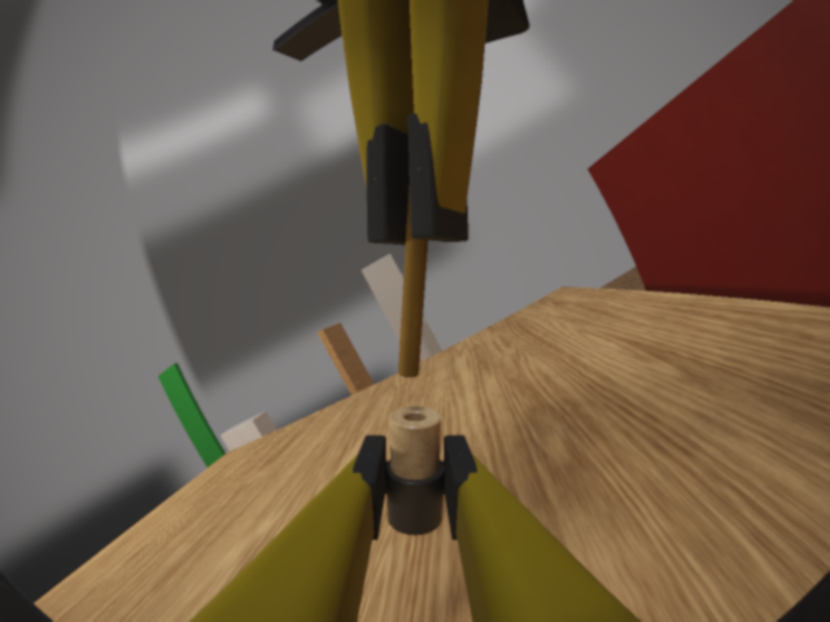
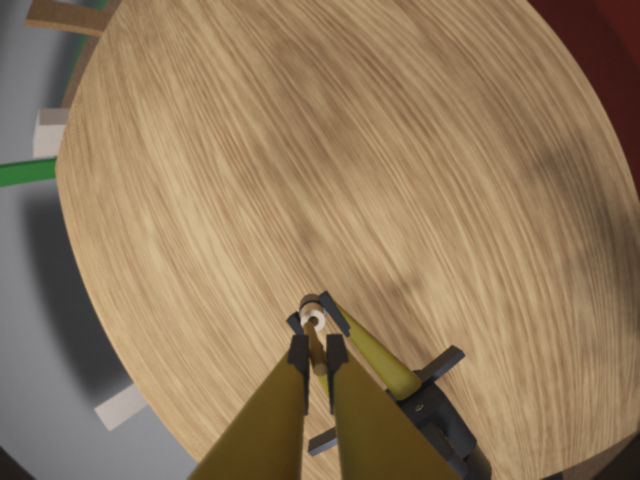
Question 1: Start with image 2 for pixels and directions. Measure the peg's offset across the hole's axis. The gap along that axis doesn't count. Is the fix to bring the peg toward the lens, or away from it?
Away from the lens, 0.9 mm.
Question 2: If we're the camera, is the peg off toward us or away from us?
toward us
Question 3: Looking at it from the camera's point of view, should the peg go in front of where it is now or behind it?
behind
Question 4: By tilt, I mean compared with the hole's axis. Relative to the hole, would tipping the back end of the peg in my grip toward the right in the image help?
No
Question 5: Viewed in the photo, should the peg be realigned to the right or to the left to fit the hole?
Right
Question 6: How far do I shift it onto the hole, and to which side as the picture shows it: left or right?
2.6 mm to the right
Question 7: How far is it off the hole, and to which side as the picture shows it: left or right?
2.6 mm to the left
